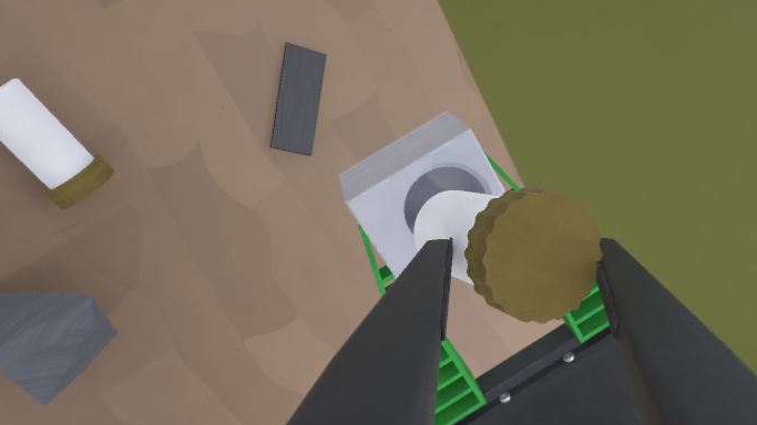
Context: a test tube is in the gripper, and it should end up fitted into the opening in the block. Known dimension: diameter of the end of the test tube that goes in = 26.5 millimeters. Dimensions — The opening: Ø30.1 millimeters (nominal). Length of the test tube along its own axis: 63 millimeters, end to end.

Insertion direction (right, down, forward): [-0.27, -0.31, 0.91]
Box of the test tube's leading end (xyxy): [417, 194, 485, 267]
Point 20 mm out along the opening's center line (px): (459, 226)
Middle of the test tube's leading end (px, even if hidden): (452, 230)
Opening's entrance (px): (447, 209)
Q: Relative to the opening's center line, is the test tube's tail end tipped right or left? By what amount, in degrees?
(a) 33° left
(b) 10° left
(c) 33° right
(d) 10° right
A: d
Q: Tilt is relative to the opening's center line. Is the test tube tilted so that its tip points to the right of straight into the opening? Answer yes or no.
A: no
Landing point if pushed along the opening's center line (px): (440, 212)
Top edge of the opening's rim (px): (446, 168)
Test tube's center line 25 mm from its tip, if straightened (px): (469, 256)
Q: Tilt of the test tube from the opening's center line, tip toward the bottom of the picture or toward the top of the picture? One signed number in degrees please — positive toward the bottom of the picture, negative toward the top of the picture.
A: 10
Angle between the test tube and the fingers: 30°
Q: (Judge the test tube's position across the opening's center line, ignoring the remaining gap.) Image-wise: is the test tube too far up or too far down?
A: Too far down
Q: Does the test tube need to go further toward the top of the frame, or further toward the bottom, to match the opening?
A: Further toward the top
